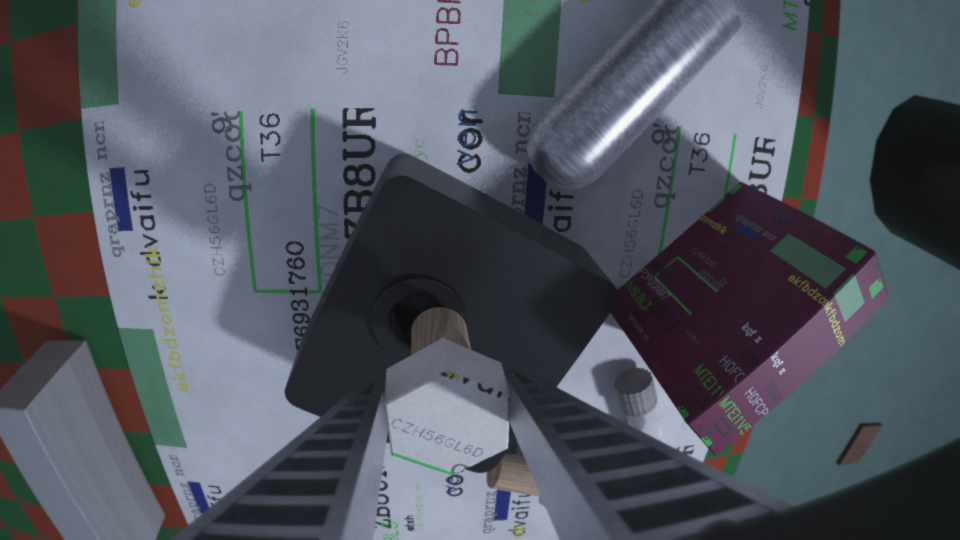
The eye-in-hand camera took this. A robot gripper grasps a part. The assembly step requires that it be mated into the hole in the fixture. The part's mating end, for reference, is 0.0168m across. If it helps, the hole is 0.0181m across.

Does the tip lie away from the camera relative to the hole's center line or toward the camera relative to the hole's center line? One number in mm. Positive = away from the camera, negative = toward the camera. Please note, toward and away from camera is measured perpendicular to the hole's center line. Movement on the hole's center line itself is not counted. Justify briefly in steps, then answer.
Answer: Tip at (439, 332), hole at (418, 323)
Gap along the axis ≈ 7.3 mm
Pushed straight in, it lands at (438, 320)
Its miss has a component of 1.6 px toward the camera
Scale that way ≈ 2.79 px/mm
Offset = 1.6 / 2.79 = 0.6 mm
Answer: -0.6

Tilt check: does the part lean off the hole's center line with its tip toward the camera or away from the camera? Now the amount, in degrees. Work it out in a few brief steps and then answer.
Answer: If it were straight, the part would be seen about 30° from end-on
It's seen about 30° from end-on
Its back end leans 30 - 30 = 0°
Answer: 0°
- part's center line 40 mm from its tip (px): (447, 415)
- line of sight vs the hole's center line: 29°
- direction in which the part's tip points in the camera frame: [-0.12, -0.39, 0.91]
